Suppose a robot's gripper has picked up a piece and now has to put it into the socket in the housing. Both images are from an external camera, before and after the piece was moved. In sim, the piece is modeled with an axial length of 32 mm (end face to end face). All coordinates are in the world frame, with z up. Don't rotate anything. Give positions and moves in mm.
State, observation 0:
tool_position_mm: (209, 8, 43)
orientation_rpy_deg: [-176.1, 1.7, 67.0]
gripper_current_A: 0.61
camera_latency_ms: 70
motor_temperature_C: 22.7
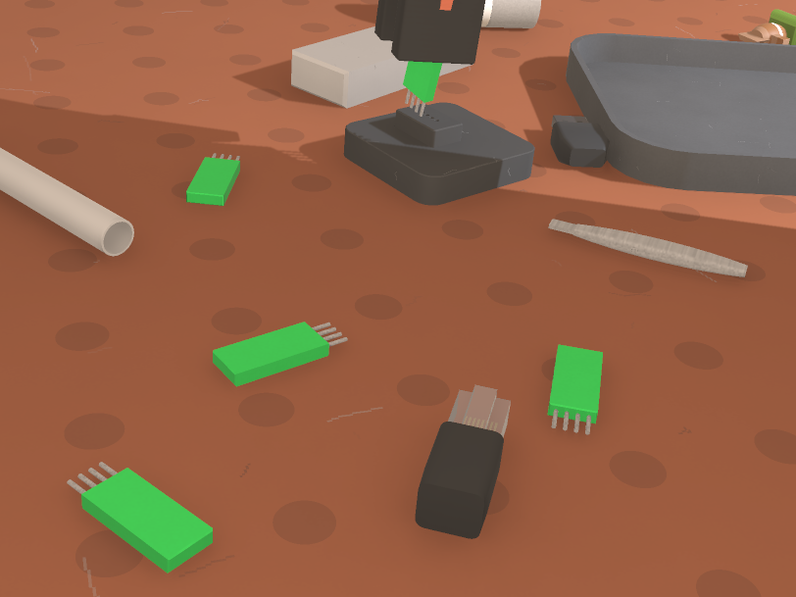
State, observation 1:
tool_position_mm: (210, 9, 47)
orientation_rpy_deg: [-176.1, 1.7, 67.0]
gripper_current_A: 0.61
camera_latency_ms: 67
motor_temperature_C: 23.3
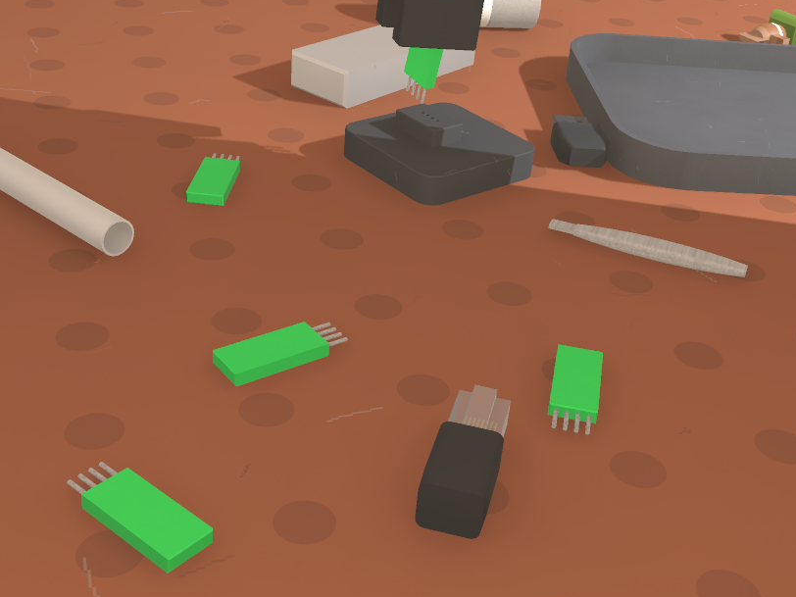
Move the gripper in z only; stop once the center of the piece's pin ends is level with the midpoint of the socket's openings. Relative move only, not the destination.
(0, 0, -9)
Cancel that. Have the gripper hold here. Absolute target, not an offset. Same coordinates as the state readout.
(210, 9, 47)
